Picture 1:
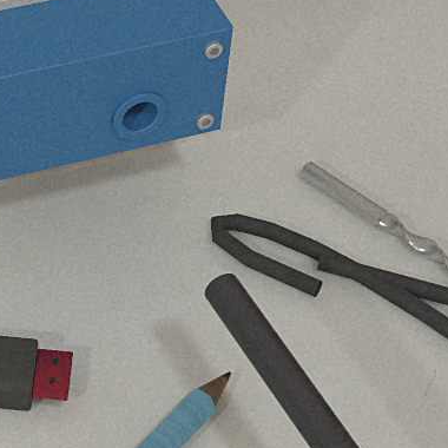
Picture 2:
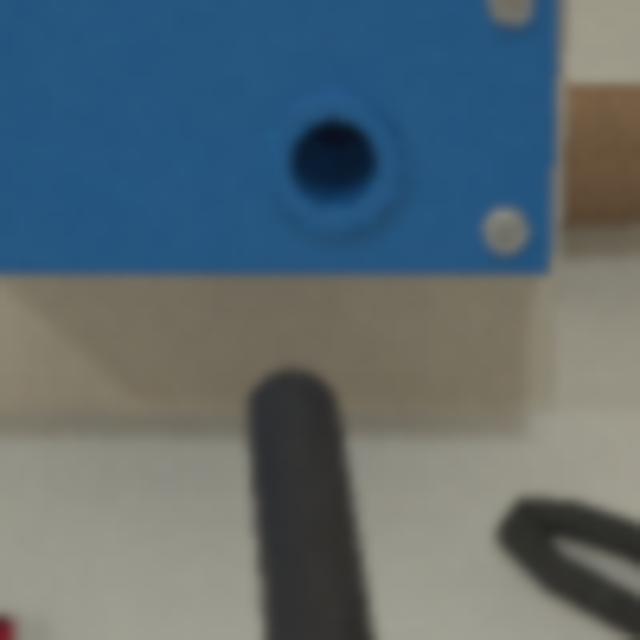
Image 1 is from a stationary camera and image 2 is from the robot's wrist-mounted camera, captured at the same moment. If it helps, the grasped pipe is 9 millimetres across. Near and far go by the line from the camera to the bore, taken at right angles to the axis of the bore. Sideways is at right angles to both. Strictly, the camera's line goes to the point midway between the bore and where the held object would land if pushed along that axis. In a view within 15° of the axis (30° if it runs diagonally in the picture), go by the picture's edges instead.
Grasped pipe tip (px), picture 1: (221, 287)
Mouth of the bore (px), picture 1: (140, 117)
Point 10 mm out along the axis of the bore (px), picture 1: (155, 142)
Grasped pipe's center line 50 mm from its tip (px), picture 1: (326, 435)
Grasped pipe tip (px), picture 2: (293, 415)
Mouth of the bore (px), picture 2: (334, 165)
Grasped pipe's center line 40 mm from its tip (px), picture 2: (316, 617)
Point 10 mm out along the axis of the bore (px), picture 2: (333, 196)
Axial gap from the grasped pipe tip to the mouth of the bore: 60 mm
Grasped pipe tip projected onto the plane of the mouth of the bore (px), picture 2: (306, 197)
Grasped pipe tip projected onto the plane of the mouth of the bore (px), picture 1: (128, 130)
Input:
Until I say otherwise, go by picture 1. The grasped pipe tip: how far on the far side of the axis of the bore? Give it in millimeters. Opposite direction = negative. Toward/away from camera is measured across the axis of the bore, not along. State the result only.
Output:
2
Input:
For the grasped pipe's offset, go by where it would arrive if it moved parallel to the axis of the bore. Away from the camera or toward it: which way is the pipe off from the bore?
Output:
away
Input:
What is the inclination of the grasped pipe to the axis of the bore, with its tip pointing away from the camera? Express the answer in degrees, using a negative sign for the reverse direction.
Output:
-1.7
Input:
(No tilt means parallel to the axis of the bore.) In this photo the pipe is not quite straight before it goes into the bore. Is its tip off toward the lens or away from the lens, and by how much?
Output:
Toward the lens, 1.7°
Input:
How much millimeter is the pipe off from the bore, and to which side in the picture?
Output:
4 mm to the left
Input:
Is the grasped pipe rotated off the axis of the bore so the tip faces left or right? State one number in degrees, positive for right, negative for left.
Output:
-3.8
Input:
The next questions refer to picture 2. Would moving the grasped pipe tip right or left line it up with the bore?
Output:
Right
